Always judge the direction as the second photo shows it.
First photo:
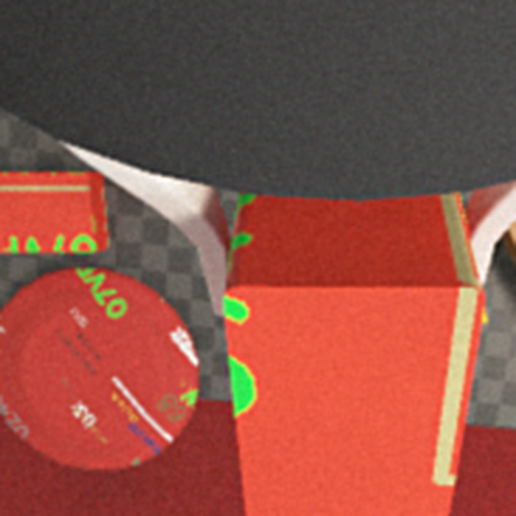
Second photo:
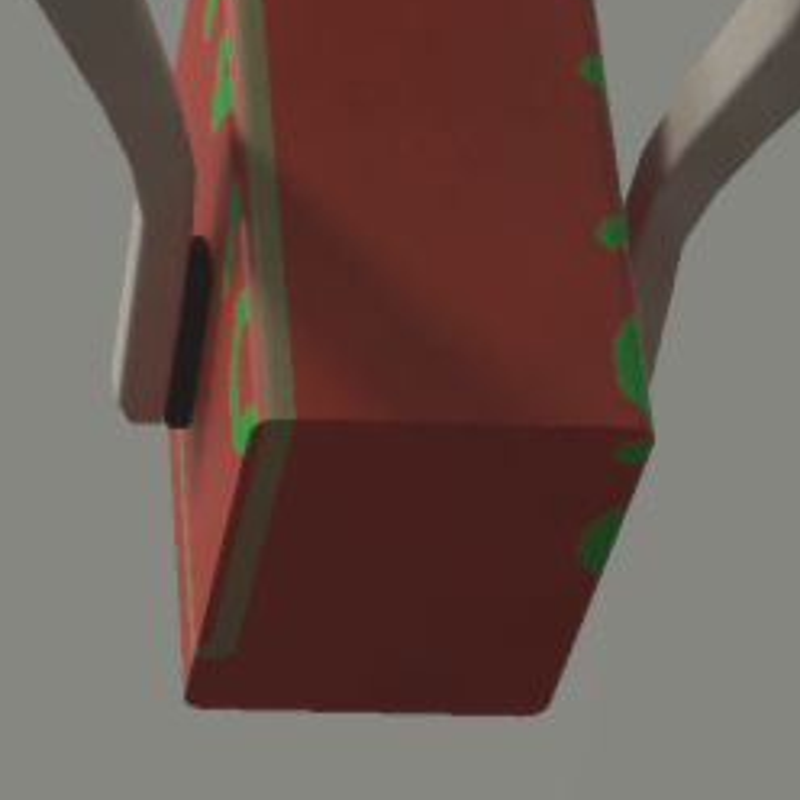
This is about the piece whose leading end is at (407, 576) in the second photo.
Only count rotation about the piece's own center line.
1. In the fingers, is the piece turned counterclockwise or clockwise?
counterclockwise
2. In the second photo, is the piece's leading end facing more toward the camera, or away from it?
toward
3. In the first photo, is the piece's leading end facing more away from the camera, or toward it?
away
